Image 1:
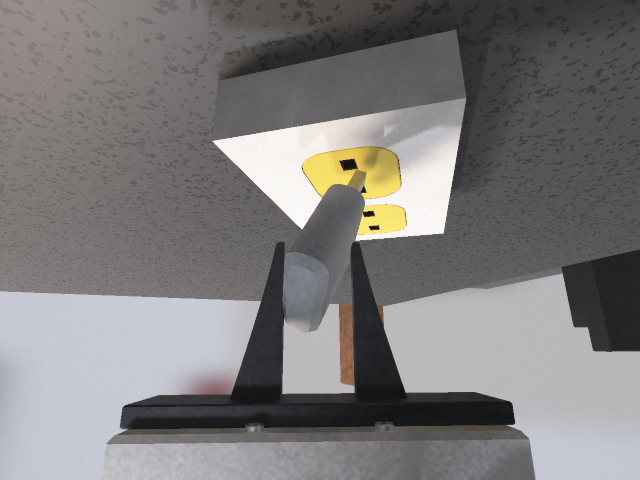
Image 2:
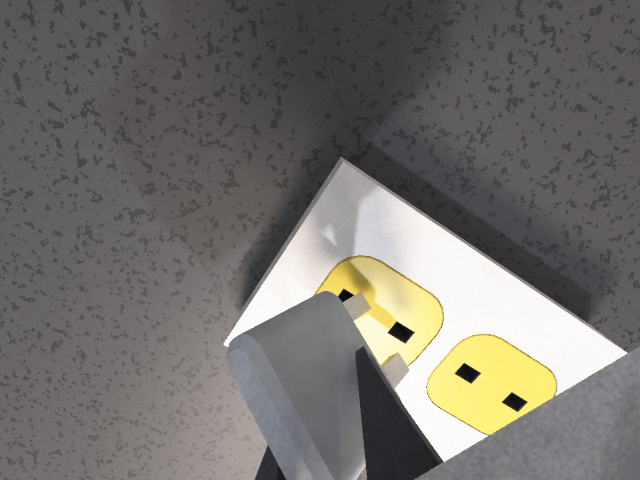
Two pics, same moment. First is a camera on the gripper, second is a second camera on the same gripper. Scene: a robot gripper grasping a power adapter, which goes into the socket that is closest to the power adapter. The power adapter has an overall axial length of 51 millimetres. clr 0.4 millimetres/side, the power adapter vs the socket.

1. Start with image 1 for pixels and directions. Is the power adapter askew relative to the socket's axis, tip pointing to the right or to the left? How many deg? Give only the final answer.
20.2° right
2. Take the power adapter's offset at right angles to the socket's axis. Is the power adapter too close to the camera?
No.
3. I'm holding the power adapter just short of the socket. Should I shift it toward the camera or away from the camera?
I should shift it toward the camera.
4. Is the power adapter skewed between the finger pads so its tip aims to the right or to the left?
Right
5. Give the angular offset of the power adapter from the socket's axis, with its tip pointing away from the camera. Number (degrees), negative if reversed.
28.4
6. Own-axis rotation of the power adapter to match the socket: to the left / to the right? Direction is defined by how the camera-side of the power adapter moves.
Left
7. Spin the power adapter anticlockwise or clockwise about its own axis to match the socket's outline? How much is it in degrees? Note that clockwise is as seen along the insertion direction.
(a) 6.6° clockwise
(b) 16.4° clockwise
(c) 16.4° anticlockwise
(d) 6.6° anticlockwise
c
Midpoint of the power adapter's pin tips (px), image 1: (355, 199)
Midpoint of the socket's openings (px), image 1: (354, 178)
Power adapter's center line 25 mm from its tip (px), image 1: (331, 243)
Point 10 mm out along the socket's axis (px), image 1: (355, 201)
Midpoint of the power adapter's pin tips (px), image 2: (381, 331)
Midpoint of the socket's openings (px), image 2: (375, 316)
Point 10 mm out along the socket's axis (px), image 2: (378, 332)
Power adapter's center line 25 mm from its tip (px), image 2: (338, 368)
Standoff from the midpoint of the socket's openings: 8.4 mm
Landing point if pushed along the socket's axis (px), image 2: (377, 318)
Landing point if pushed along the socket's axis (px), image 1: (354, 179)
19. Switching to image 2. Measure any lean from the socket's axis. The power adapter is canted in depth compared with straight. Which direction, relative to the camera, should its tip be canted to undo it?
Toward the camera
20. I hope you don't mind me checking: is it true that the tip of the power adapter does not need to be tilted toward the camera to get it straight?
No
